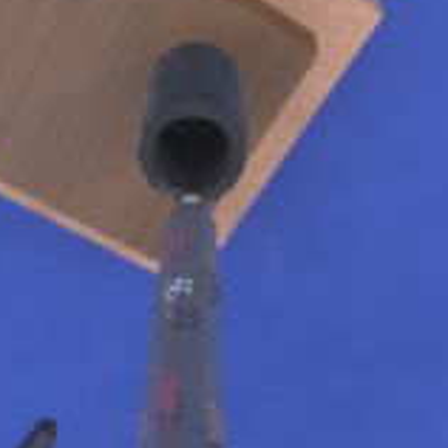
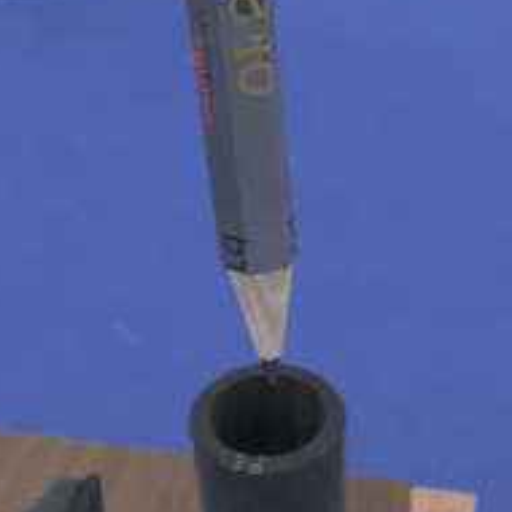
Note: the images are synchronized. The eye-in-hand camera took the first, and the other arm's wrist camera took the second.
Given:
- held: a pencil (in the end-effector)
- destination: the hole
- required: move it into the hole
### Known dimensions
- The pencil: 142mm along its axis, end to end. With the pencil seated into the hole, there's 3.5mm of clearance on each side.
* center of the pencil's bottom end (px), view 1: (191, 196)
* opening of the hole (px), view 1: (192, 155)
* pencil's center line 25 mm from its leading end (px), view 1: (189, 233)
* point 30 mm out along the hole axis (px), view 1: (188, 225)
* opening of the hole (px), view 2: (267, 414)
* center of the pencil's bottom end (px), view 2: (273, 383)
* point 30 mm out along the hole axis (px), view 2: (255, 250)
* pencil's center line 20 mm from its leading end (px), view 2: (258, 252)
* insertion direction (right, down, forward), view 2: [0.00, 0.73, 0.68]
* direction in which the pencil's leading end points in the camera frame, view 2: [0.06, 0.85, 0.52]
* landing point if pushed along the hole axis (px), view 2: (276, 433)
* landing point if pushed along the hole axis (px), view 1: (192, 174)
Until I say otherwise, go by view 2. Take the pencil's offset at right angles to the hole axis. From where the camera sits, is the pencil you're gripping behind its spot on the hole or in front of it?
In front
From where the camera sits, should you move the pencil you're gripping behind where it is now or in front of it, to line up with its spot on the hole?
Behind
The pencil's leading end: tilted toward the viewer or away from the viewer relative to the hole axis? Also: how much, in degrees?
12° toward
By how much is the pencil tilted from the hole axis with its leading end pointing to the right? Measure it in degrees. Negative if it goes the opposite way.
+2
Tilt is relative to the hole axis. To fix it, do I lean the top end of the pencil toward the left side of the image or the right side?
Right side
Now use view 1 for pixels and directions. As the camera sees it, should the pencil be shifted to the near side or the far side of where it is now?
the near side
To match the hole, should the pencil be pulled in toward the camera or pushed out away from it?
Pulled in
